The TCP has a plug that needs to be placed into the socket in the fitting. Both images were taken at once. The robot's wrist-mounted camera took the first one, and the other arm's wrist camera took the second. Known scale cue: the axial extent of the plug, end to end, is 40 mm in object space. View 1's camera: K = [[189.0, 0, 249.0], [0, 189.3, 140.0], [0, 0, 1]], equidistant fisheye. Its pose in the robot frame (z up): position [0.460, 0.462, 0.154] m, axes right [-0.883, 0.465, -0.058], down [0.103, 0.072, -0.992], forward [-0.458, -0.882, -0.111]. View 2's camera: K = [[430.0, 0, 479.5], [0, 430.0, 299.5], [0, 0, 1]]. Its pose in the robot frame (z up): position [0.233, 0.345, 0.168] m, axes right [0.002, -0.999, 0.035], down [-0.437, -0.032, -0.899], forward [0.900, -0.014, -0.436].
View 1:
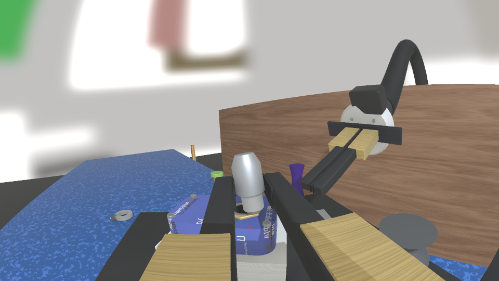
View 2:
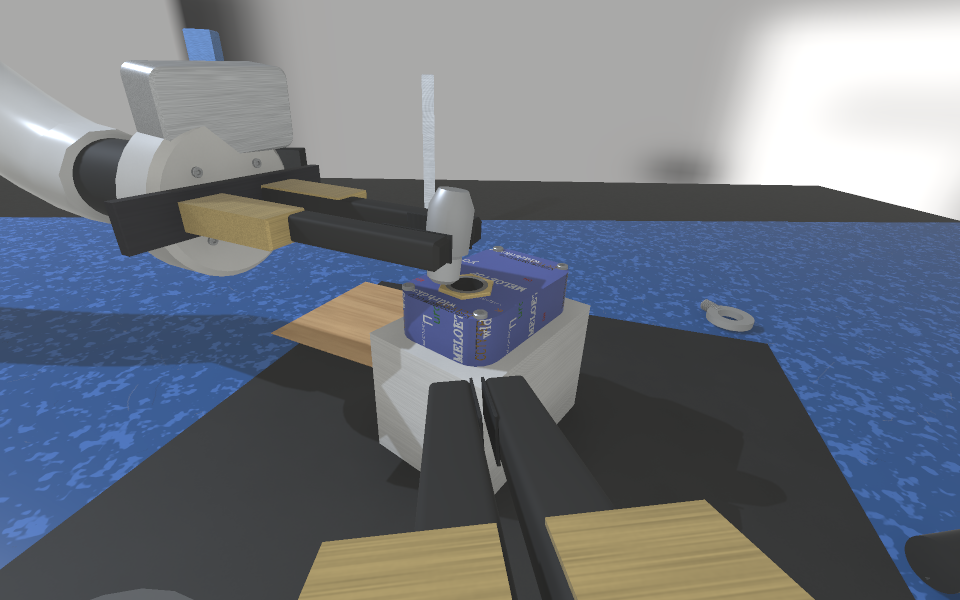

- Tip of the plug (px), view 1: [254, 210]
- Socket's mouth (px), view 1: [244, 208]
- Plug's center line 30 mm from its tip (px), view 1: [246, 168]
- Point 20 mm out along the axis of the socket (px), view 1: [242, 183]
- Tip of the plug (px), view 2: [442, 280]
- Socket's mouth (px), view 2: [466, 284]
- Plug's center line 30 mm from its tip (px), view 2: [450, 212]
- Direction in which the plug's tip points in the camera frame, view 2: [-0.15, 0.92, 0.37]
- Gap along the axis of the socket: 2.5 mm
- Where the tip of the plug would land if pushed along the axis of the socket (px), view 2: [442, 285]
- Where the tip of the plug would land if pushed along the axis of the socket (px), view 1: [254, 213]

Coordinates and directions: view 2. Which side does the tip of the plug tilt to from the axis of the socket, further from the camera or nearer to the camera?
Nearer

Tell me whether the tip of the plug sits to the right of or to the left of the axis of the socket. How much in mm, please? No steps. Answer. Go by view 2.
Left, 10.7 mm

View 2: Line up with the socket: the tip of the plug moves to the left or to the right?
Right

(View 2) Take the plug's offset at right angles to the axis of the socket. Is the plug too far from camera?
No

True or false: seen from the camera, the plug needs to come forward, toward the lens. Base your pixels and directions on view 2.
False

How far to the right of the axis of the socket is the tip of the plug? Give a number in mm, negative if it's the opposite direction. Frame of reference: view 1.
7.1

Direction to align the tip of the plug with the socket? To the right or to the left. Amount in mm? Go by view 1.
Left, 7.1 mm
